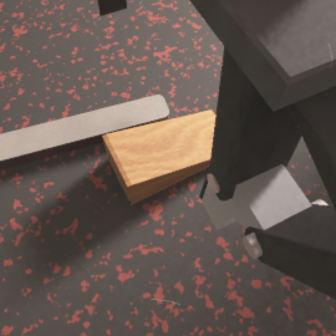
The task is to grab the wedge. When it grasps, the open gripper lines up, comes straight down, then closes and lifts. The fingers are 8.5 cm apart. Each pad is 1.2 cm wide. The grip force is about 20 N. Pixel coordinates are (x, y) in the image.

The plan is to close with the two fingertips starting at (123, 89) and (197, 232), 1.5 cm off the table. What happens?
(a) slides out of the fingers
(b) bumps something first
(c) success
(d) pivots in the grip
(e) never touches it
c
